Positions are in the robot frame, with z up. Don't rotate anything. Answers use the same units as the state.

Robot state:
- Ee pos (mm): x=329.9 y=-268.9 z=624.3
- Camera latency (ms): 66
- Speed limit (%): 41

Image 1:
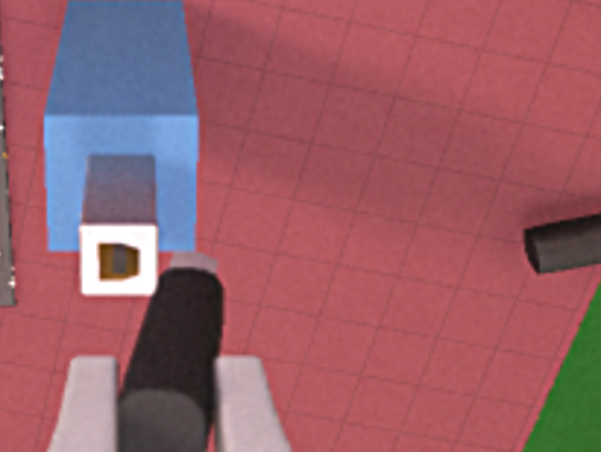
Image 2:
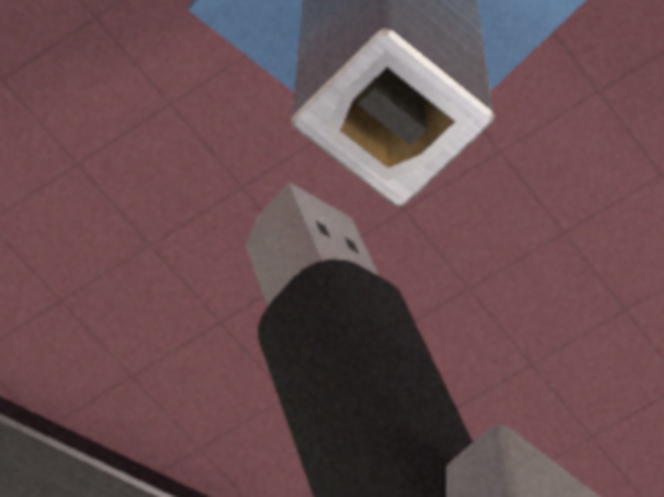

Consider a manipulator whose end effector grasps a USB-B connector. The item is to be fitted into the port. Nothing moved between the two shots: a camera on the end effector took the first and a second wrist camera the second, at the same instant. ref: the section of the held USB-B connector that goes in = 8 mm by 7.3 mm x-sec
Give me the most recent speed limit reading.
41%

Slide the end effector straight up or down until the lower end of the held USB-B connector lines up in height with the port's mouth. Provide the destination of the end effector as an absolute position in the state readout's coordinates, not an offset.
x=329.9 y=-268.9 z=621.4

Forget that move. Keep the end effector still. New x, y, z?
x=329.9 y=-268.9 z=624.3
